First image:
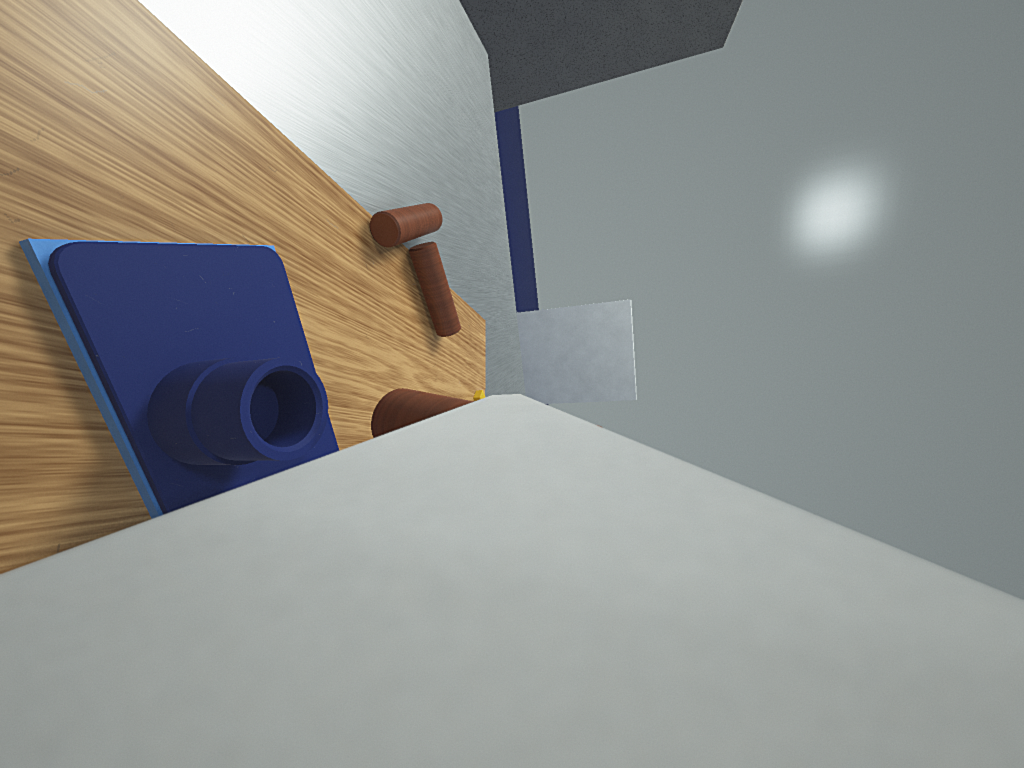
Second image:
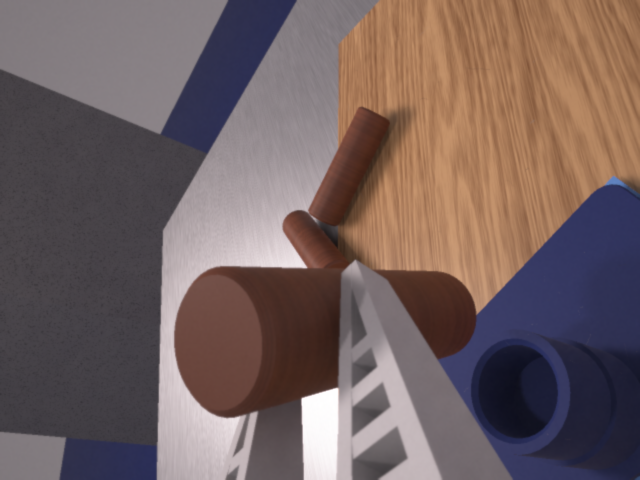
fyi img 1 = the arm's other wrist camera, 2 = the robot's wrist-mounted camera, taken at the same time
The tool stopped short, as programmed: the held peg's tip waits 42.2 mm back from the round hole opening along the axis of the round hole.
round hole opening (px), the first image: x=289, y=408
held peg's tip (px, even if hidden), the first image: x=398, y=419
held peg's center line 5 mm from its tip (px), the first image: x=404, y=421
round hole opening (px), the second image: x=511, y=389
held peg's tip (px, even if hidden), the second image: x=437, y=313
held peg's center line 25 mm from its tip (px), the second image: x=399, y=318
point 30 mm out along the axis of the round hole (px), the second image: x=456, y=376
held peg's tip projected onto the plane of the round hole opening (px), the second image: x=514, y=338
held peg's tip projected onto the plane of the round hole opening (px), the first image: x=320, y=422

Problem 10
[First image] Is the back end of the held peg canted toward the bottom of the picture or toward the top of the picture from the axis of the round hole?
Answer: down

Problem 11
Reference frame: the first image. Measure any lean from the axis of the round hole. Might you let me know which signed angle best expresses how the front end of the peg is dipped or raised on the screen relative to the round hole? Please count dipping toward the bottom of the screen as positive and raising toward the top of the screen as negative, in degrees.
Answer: -10°

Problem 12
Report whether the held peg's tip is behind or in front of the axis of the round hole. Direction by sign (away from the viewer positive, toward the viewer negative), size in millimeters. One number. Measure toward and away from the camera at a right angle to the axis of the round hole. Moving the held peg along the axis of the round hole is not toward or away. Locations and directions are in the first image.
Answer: 17

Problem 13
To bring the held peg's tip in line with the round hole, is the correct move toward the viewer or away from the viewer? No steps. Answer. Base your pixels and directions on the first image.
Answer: toward

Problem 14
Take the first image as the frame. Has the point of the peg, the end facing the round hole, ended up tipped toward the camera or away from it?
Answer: Away from it

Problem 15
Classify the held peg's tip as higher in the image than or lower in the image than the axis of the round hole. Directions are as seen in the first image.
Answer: lower

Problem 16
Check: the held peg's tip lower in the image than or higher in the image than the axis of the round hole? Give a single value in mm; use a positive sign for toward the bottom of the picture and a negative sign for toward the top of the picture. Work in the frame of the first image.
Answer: 7

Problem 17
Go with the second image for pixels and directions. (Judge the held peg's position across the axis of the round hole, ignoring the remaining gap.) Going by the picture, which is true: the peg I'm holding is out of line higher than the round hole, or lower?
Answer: higher

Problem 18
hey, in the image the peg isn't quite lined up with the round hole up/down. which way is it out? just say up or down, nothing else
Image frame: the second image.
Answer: up
